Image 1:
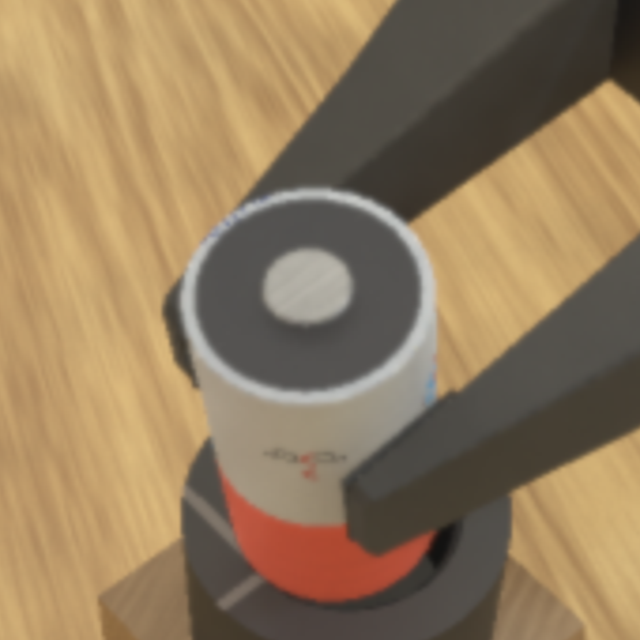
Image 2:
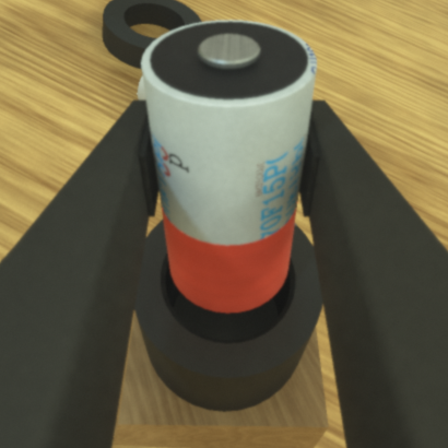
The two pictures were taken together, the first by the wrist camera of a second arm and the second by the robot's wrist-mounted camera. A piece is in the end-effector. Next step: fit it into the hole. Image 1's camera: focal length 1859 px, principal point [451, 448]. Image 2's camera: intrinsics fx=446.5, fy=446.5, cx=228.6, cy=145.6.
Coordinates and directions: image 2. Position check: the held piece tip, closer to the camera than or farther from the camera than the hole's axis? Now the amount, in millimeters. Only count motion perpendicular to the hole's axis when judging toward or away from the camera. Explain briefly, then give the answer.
Image 2: tip at [229, 259], hole at [228, 273]
Image 1: tip at [335, 506], hole at [347, 509]
Let g be the gap along the axis, d the offset away from image 2's camera, and s the offset to the right in image 2
s ≈ 0.0 mm
In image 2 it looks 3.1 mm out along the axis: 0.45 g + 0.89 d = 3.1
In image 1 it looks 0.3 mm out along the axis: 0.54 g - 0.55 d + 0.64 s = 0.3
Solving: g = 2.7 mm, d = 2.1 mm
=> farther, 2.1 mm
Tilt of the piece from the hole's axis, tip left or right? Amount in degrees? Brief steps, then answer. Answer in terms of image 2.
Tip at [229, 259]
50 mm back along its center line: [229, 54]
If it were straight, that would be at [241, 80]
The difference has a component of 14.6 px left
At about 6.97 px/mm, that's 14.6 / 6.97 = 2.1 mm
Its tail end leans asin(2.1 / 50) = 2° that way, so its tip points right
=> right, 2°
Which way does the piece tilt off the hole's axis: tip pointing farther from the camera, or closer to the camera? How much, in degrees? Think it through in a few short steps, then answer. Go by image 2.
If it were straight, the piece would be seen about 29° from end-on
It's seen about 36° from end-on
Its tail end leans 36 - 29 = 7° farther from the camera, so its tip points closer to the camera
=> closer, 7°
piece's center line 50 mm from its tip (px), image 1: [308, 291]
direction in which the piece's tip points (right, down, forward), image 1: [0.00, 0.47, 0.89]
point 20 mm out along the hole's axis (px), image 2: [231, 224]
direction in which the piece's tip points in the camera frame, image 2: [0.00, 0.77, 0.64]
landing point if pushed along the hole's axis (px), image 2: [228, 265]
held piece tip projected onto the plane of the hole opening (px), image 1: [334, 517]
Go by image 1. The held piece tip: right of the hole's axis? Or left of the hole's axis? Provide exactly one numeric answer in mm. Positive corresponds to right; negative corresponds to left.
-1.6
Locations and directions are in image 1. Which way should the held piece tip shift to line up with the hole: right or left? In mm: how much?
right, 1.6 mm
